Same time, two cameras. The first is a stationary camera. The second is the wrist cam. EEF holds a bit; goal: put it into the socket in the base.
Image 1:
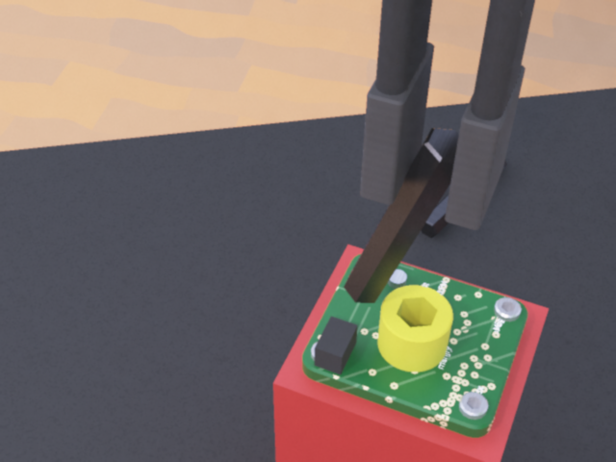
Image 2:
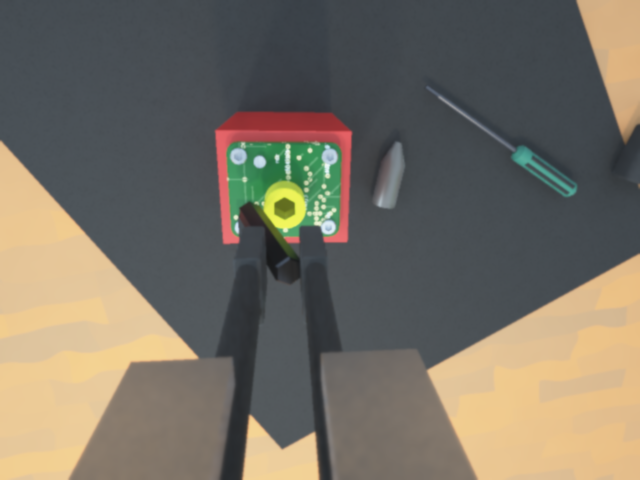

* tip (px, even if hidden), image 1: (361, 289)
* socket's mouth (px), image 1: (417, 312)
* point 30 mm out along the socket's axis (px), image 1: (429, 229)
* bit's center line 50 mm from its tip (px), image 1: (433, 168)
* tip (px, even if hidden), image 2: (249, 211)
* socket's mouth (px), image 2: (284, 208)
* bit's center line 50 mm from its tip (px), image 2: (282, 261)
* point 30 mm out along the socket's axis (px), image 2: (284, 232)
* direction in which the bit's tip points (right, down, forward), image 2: [-0.36, -0.39, 0.85]
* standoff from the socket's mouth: 2 mm
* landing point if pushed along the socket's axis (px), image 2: (250, 210)
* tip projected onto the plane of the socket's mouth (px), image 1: (361, 295)
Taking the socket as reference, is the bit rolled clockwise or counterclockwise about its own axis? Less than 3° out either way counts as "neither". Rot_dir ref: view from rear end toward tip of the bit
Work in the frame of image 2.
neither
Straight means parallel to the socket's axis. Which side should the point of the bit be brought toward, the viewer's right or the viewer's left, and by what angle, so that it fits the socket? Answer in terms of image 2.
The viewer's right, 16.4°
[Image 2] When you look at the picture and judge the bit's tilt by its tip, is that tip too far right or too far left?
The tip is too far left.
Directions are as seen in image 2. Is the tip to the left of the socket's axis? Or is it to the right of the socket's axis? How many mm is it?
left, 14 mm
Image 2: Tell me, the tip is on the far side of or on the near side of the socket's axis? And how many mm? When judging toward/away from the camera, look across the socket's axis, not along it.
far side, 3 mm
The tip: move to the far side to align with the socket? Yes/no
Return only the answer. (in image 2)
no
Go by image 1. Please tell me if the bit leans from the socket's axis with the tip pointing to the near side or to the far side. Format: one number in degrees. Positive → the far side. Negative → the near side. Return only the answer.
+6.4
